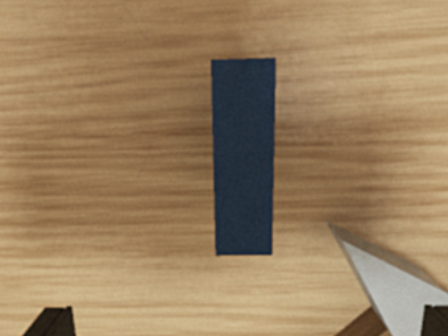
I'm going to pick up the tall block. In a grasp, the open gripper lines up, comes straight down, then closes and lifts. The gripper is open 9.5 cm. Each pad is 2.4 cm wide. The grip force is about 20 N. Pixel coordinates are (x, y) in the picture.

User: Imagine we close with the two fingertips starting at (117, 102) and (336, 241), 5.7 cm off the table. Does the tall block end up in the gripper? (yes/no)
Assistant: yes
